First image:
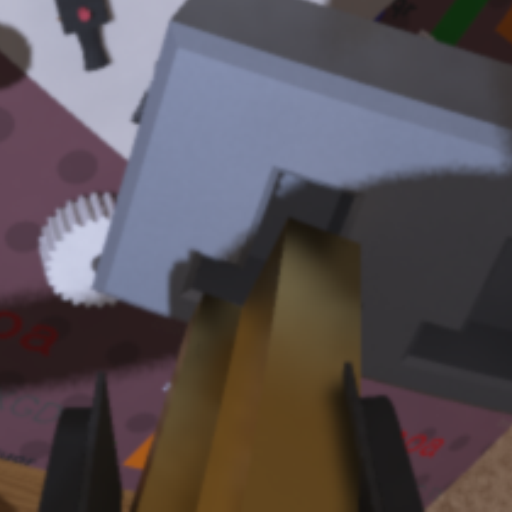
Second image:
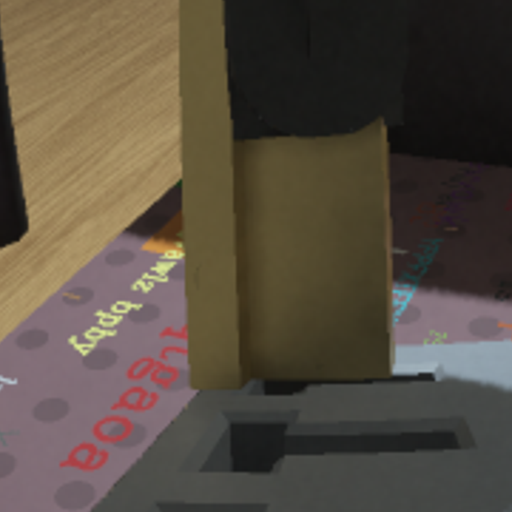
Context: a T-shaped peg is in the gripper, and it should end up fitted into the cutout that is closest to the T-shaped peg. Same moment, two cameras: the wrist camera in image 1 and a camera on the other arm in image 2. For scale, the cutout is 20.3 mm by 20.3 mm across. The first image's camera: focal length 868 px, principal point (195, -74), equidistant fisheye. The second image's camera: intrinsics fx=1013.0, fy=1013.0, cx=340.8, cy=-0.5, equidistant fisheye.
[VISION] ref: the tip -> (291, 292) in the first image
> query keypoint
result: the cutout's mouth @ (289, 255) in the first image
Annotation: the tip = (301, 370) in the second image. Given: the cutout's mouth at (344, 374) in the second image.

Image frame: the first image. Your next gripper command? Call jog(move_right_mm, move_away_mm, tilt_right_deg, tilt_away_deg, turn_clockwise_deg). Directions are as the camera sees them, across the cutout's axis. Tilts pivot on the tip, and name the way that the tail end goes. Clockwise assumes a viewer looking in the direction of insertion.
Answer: jog(-1.0, -4.9, -1, 0, -5)
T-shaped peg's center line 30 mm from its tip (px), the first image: (269, 458)
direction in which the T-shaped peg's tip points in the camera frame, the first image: [0.16, -0.17, 0.97]
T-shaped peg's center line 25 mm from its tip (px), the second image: (293, 145)
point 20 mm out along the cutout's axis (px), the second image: (338, 197)
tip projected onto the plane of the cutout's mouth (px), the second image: (301, 378)
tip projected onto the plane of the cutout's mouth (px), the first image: (292, 289)
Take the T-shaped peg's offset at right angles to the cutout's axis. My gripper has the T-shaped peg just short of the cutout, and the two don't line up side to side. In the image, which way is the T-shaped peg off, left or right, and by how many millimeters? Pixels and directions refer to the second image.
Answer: Left, 4.7 mm
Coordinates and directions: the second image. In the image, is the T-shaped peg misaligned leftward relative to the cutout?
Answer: Yes
